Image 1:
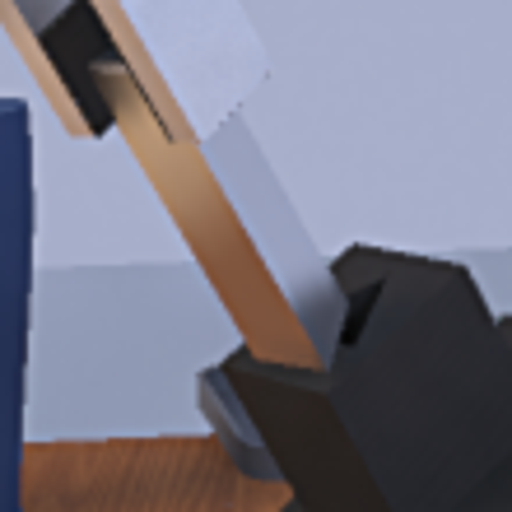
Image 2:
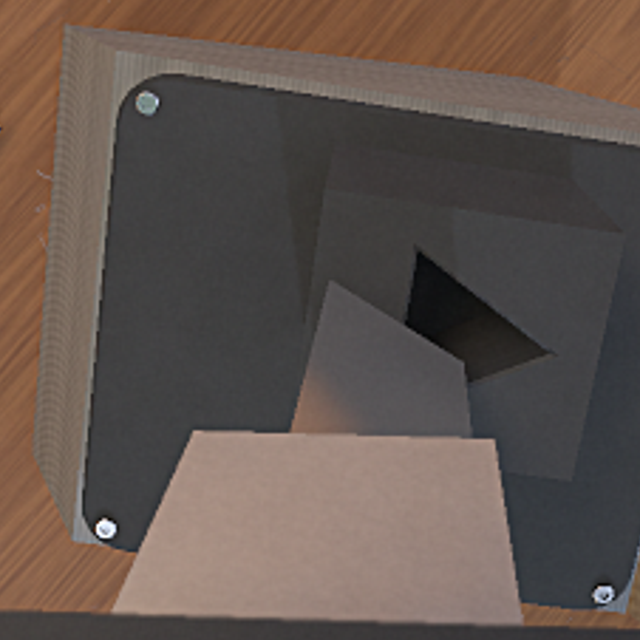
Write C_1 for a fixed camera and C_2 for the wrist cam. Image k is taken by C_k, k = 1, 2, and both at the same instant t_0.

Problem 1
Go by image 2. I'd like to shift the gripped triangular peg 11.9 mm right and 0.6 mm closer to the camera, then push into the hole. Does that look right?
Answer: Not yet. Tilt the gripped triangular peg's rear end 2° right, pivoting on its tip. Roll it 6° clockwise, as seen from its rear end. Then make that move, and guide it straight in.
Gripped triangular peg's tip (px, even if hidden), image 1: [313, 348]
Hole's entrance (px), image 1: [340, 315]
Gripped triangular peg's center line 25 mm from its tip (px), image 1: [260, 258]
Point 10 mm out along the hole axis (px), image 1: [320, 278]
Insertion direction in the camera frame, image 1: [0.44, 0.79, 0.43]
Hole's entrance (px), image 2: [453, 340]
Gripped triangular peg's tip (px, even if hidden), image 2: [372, 354]
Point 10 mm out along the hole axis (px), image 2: [458, 365]
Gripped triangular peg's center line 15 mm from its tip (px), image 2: [368, 397]
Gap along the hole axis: 0.7 mm
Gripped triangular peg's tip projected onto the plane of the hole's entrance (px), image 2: [372, 352]
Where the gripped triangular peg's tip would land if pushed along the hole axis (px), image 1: [314, 351]

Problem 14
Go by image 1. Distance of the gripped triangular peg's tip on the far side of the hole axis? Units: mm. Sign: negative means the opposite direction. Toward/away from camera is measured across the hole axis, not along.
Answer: -8.3

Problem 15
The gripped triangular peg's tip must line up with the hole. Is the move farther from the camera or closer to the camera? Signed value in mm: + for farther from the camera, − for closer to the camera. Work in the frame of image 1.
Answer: 8.3
